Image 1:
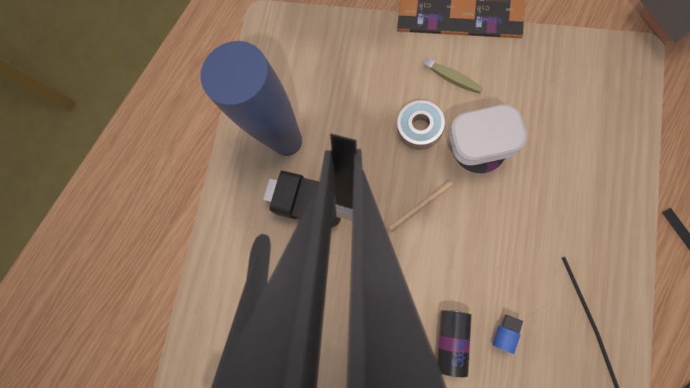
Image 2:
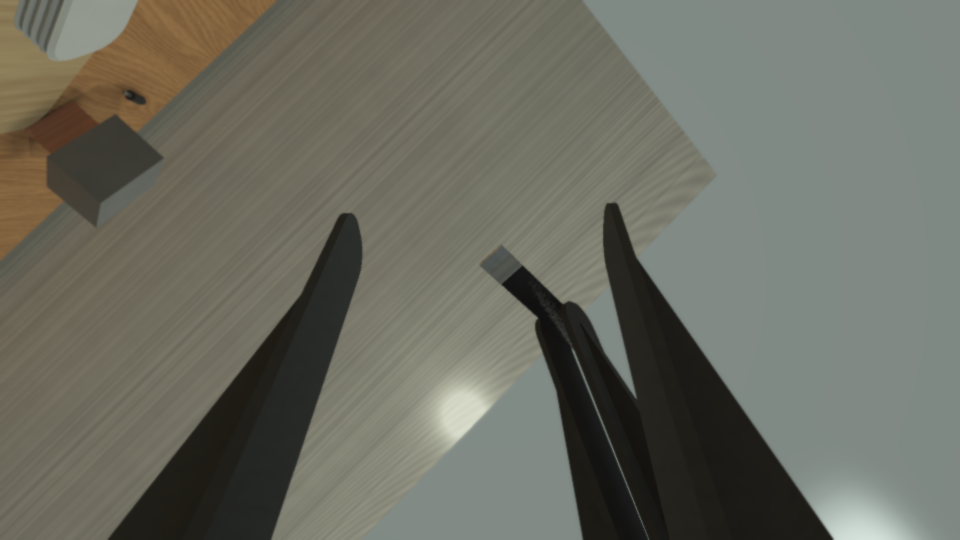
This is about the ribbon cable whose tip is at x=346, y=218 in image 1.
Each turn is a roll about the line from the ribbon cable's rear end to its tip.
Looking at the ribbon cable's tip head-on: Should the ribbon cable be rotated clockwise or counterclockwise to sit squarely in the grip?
Clockwise

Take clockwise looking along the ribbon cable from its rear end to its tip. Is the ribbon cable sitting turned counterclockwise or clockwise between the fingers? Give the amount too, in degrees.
Clockwise, 18°

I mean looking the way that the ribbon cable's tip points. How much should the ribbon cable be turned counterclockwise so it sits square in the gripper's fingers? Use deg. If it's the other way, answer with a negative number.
+18

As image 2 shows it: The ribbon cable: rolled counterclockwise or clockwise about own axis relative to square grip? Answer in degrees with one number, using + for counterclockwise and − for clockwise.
+18
